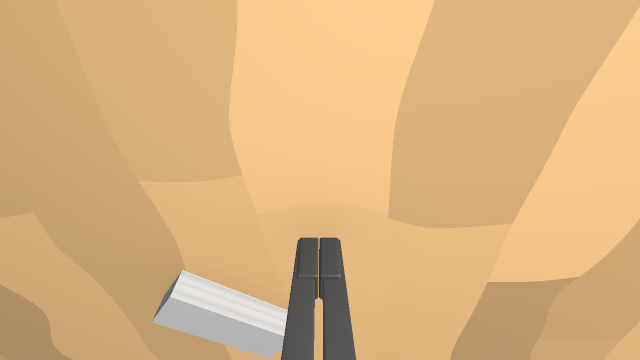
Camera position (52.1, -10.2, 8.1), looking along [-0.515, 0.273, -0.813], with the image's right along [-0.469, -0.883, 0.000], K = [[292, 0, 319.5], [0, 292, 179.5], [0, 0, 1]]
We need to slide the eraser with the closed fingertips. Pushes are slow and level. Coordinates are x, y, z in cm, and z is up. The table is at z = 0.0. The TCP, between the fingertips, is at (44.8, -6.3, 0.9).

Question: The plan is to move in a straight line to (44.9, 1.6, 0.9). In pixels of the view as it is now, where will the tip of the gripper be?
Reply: (159, 305)

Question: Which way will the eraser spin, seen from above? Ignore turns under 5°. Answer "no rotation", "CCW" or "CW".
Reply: CCW

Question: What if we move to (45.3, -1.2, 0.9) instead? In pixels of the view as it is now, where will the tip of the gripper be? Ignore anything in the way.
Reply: (202, 280)

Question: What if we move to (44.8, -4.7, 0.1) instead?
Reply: (283, 246)

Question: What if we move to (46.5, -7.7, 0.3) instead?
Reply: (332, 192)
